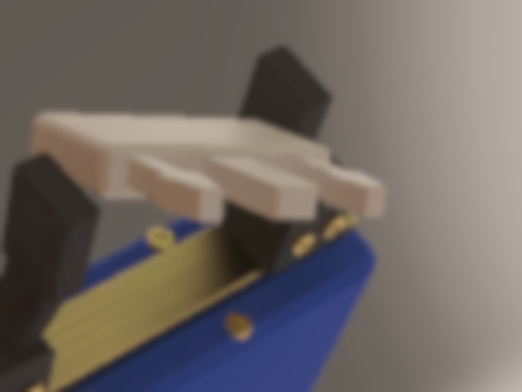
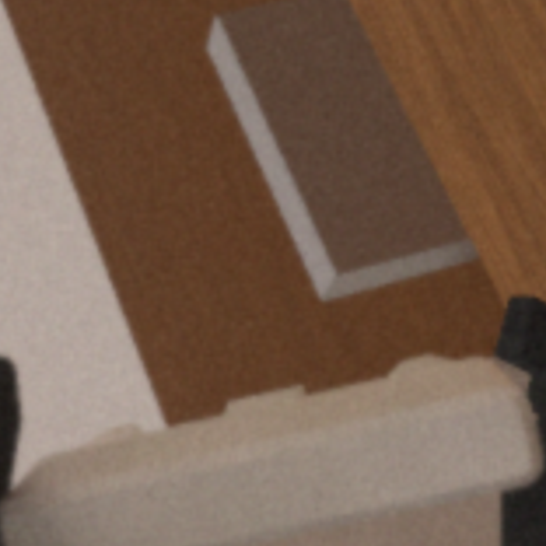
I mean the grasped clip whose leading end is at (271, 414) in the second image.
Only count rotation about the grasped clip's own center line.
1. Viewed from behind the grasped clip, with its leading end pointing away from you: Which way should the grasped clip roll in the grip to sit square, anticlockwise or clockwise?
Clockwise

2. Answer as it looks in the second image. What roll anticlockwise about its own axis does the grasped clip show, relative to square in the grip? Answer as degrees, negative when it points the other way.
20

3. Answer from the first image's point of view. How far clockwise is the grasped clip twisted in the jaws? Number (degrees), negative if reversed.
20

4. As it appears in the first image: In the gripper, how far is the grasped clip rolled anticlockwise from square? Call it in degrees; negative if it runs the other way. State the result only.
-20

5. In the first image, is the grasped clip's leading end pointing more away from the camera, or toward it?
Toward
